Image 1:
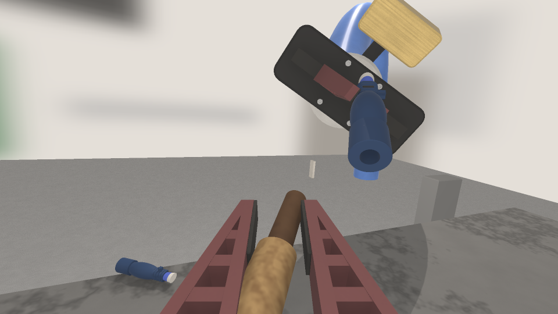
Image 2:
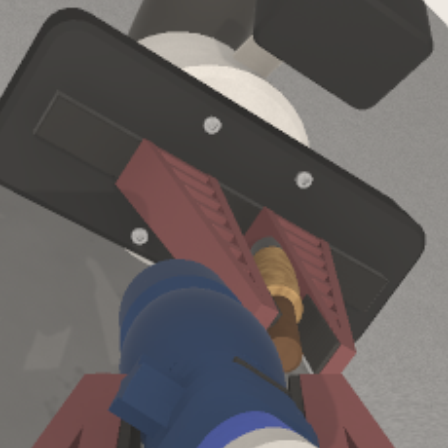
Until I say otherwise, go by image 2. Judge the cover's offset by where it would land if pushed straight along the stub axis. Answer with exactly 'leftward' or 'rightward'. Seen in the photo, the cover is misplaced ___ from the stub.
leftward
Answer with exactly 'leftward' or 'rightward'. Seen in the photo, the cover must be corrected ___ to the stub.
rightward
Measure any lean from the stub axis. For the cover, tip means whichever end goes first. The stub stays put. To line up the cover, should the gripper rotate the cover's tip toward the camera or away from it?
Rotate the tip 10° toward the camera.
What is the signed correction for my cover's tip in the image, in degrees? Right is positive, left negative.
8°
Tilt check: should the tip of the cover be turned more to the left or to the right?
right
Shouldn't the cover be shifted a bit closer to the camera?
No
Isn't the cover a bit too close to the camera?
Yes
